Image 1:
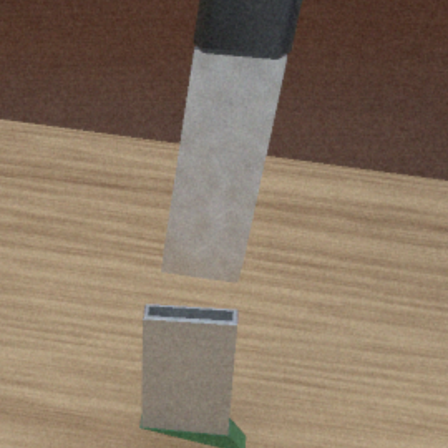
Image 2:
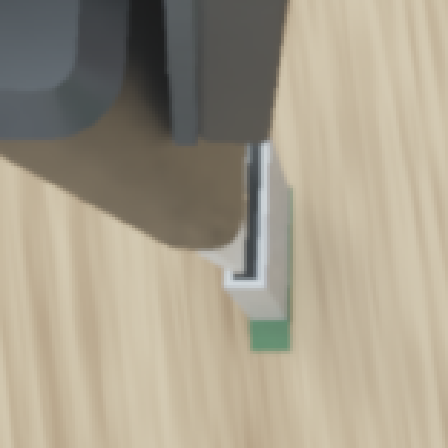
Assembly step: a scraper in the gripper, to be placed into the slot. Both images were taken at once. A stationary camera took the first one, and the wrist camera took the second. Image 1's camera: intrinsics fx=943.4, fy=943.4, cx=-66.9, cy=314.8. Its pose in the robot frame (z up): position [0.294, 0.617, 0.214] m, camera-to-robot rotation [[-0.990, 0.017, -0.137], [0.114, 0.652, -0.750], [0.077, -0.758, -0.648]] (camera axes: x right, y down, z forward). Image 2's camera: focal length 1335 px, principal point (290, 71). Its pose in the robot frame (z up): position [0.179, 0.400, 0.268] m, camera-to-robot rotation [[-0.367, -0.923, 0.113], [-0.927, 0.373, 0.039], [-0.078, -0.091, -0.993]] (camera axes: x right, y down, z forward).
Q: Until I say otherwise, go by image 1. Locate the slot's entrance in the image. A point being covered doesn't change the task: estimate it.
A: (190, 313)
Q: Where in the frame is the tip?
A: (199, 276)
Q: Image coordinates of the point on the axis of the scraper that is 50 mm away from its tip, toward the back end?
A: (230, 108)
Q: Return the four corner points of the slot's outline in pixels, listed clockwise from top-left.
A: (149, 305), (233, 311), (233, 321), (147, 315)
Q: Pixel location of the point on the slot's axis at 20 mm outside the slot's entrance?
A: (193, 255)
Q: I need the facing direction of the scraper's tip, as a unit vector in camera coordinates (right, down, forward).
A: [0.02, 0.80, 0.60]
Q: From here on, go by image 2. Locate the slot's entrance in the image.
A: (247, 210)
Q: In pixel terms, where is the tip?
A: (242, 206)
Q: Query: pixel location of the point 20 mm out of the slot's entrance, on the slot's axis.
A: (233, 184)
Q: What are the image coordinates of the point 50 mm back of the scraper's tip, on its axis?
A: (213, 166)
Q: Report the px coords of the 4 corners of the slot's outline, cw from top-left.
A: (236, 142), (263, 142), (259, 280), (231, 280)
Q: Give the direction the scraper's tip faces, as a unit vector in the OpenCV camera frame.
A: [0.04, 0.20, 0.98]
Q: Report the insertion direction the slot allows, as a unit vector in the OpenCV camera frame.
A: [0.07, 0.30, 0.95]
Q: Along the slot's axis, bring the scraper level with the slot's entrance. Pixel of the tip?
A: (250, 221)
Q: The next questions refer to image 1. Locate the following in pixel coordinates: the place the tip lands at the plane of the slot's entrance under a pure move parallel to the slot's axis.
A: (197, 312)
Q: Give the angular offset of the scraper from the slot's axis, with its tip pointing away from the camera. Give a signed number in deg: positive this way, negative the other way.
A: -2.2
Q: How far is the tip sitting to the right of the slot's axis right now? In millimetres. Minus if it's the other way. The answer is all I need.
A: 2
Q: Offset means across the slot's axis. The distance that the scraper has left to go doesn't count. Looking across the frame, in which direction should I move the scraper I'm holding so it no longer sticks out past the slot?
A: To the left.
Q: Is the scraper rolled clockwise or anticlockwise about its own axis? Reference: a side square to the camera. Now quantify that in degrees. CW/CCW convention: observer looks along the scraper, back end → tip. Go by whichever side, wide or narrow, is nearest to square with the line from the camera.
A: Anticlockwise, 1.9 degrees
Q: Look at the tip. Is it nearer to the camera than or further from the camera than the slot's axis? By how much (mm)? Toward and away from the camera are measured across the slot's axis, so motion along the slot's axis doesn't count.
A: Further, 1 mm
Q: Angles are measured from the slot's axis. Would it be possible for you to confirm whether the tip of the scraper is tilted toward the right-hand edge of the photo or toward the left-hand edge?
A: It is tilted toward the left-hand edge.
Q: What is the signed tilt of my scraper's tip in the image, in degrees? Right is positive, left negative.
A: -5.8°
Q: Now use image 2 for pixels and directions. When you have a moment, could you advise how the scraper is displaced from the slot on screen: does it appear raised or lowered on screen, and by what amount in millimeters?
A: Lowered, 2 mm
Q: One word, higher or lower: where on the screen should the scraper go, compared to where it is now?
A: higher
